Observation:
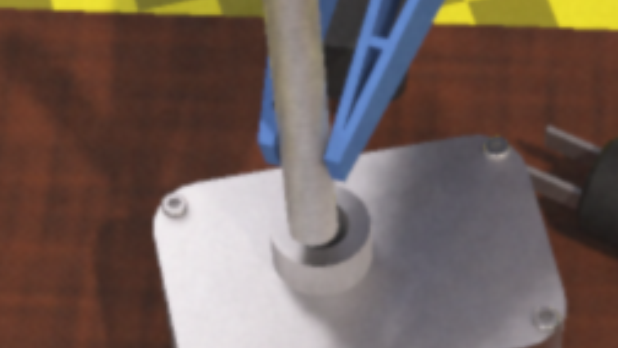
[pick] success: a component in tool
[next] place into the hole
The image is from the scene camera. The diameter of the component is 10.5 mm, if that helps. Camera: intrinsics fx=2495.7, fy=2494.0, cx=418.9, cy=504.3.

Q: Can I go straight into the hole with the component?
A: Not yet. Tilt the component's rear end 8° toward the camera, pivoting on its lower end. Shift the component 2 mm right and 5 mm away from the camera. Then guide it straight in.
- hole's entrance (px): (320, 224)
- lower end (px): (313, 227)
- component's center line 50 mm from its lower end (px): (295, 53)
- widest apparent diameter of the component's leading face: 50 px
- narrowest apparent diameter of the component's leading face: 37 px
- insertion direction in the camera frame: [0.00, 0.48, 0.88]
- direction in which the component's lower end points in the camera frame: [0.03, 0.59, 0.81]
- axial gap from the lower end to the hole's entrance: 6 mm
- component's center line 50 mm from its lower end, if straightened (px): (304, 78)
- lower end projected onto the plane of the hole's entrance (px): (314, 243)
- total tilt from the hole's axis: 8°
